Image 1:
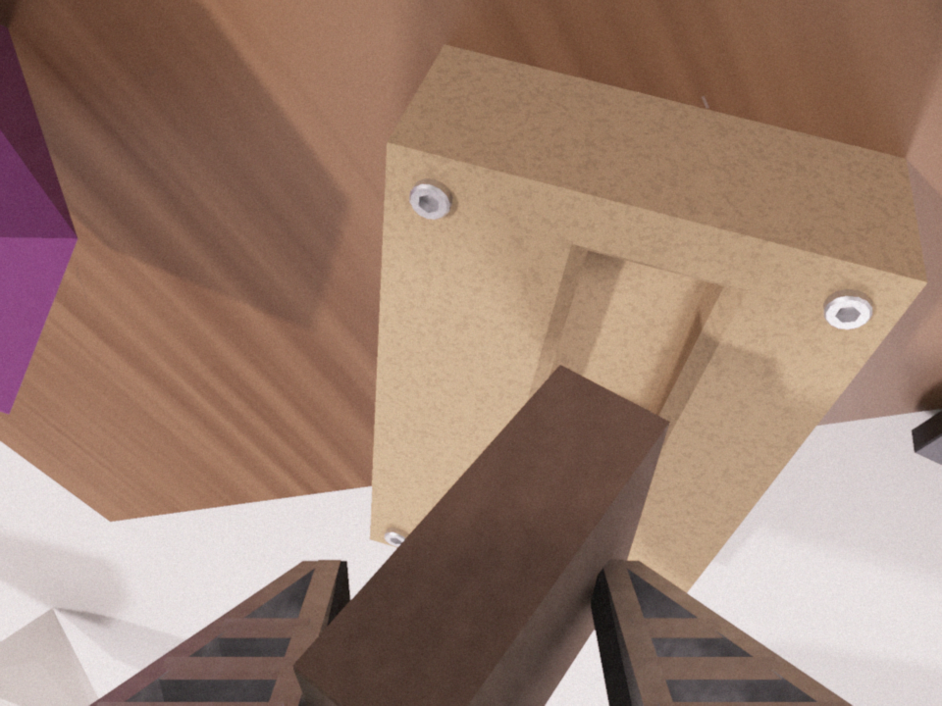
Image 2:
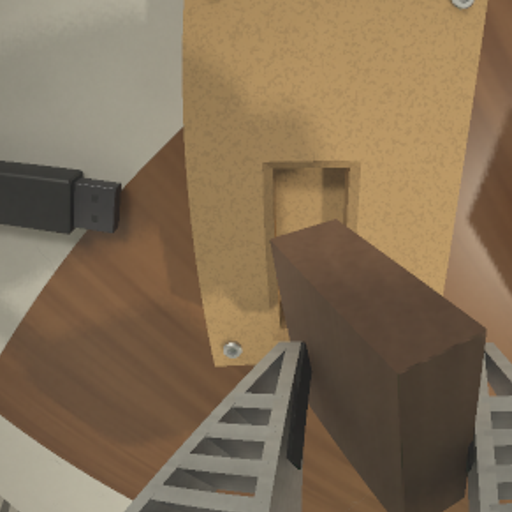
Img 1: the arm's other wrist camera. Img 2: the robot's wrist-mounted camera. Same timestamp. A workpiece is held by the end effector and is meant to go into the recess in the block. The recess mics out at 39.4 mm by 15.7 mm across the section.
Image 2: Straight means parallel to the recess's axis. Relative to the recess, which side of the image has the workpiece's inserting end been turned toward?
Left
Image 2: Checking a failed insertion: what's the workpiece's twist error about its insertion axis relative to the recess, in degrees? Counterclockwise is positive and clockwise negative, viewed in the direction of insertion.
7°
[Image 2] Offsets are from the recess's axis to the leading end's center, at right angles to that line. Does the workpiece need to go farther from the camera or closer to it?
Closer to the camera, by 2.6 mm.
